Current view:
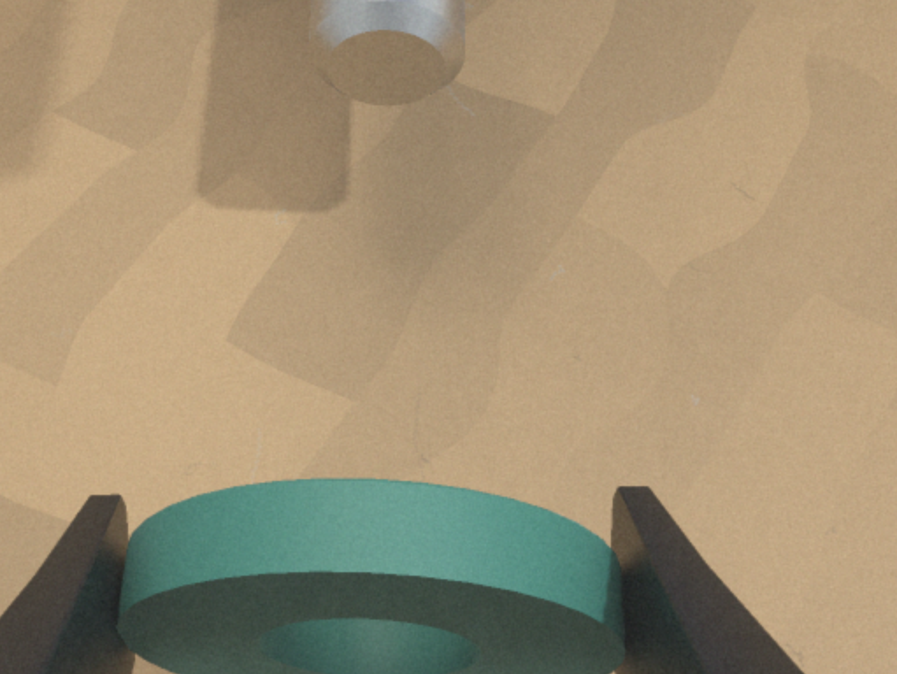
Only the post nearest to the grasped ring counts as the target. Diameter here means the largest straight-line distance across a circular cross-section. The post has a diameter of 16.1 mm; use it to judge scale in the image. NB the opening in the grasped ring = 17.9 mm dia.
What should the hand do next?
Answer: It's lined up and straight, so slide it straight on.
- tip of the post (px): (385, 69)
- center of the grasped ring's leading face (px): (372, 567)
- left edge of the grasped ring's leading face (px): (130, 555)
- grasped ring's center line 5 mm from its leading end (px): (370, 628)
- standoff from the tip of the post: 5.21 cm
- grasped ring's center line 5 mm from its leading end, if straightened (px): (370, 628)
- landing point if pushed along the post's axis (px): (388, 69)
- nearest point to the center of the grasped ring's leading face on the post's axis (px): (369, 567)
